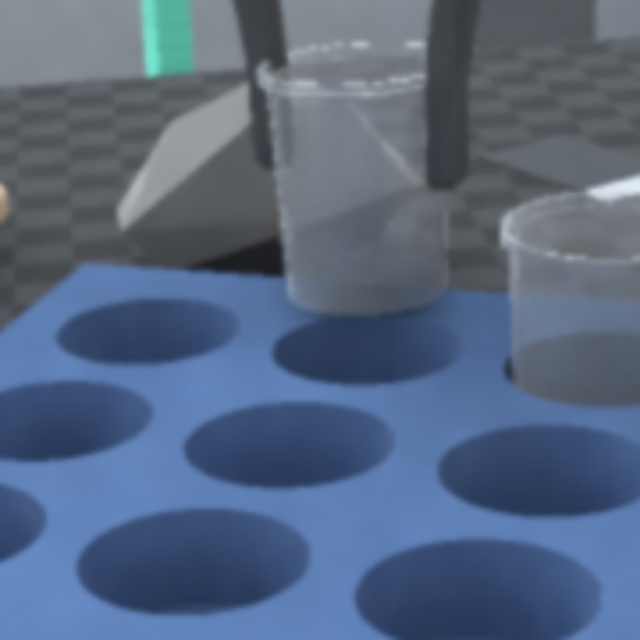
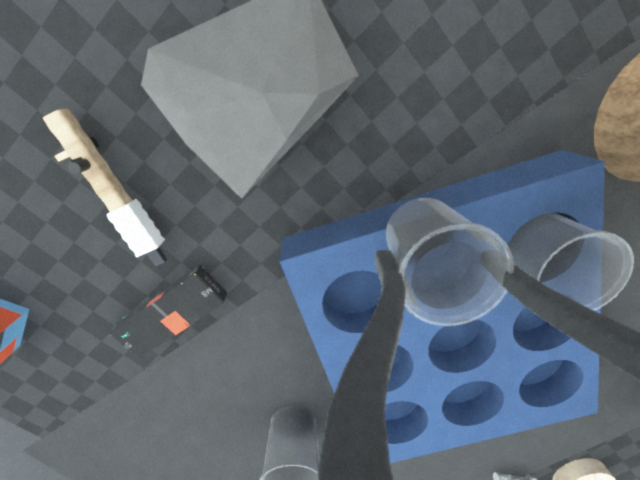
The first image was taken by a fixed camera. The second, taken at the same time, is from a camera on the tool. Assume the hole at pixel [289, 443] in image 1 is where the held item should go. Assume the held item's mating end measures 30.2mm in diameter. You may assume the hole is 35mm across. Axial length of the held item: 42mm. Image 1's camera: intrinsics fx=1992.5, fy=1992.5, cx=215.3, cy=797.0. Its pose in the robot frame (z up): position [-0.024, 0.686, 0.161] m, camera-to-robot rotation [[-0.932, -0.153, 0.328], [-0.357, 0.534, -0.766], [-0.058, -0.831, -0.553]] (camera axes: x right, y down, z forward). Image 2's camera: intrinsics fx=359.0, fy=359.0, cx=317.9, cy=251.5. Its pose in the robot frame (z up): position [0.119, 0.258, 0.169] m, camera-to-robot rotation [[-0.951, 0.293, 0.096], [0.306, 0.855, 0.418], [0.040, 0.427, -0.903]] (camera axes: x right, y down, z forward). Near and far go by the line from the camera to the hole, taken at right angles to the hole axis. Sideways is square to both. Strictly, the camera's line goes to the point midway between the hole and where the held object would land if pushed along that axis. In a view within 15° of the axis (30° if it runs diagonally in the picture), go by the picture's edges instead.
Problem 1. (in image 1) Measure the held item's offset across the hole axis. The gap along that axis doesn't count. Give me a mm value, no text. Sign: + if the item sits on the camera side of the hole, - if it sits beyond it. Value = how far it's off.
-69
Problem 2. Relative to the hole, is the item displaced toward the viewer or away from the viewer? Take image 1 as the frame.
Away from the viewer
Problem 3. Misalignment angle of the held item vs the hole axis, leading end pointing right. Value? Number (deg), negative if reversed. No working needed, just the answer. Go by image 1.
1
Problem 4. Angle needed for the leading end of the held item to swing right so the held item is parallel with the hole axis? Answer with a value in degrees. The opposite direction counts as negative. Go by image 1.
-1
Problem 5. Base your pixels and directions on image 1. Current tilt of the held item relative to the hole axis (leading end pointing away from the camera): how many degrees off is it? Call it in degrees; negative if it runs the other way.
-2
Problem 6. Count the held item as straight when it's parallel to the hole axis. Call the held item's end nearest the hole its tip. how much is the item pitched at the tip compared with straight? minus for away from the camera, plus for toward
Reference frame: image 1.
+2°
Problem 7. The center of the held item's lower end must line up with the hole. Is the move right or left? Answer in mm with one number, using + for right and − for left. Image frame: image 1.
-15
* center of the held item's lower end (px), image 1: (367, 290)
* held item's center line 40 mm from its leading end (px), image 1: (359, 75)
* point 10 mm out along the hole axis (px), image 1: (286, 386)
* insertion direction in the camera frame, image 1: [0.06, 0.83, 0.55]
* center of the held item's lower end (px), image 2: (421, 231)
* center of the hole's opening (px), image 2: (462, 346)
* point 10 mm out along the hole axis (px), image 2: (470, 360)
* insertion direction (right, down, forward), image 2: [-0.04, -0.43, 0.90]
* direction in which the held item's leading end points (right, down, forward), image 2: [0.00, -0.41, 0.91]
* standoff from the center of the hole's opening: 1 mm
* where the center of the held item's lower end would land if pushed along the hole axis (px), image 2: (420, 231)
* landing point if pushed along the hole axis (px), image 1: (367, 294)
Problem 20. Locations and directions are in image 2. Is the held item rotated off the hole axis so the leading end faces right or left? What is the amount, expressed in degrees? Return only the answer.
right, 1°
